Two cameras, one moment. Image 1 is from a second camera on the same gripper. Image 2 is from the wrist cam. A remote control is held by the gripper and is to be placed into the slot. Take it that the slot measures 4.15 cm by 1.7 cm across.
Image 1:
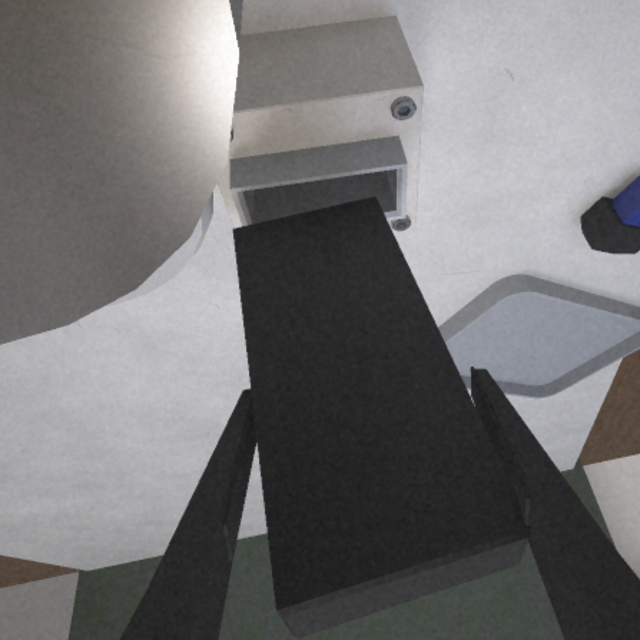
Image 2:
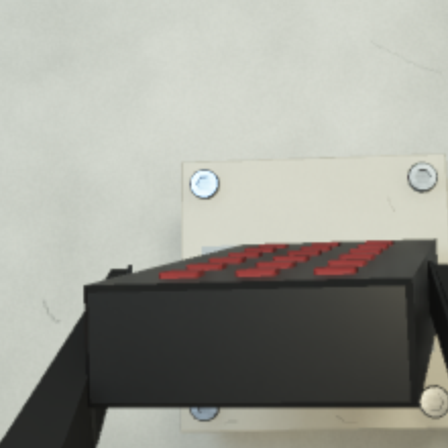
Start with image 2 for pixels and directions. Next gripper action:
Tilt the remote control's tail end 6° right and 9° up in the image, pivoting on its tip. Shift the remote control 5.0 mm left and 3.7 mm down in the image. Then slide it straight in.
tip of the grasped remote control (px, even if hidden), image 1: (308, 230)
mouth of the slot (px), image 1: (323, 204)
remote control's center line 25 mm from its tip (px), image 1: (327, 296)
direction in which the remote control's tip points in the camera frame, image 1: [-0.24, -0.62, 0.75]
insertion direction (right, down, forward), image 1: [-0.14, -0.75, 0.65]
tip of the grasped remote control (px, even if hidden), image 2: (339, 277)
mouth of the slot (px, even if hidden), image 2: (315, 298)
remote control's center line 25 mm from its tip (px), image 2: (321, 290)
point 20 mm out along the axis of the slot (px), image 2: (311, 292)
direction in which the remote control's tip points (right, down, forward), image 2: [0.18, 0.08, 0.98]
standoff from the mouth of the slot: 5.3 mm
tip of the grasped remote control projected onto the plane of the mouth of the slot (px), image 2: (340, 279)
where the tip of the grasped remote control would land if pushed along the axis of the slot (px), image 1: (307, 215)

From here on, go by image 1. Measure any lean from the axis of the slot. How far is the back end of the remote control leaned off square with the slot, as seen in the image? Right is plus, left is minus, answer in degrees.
6°
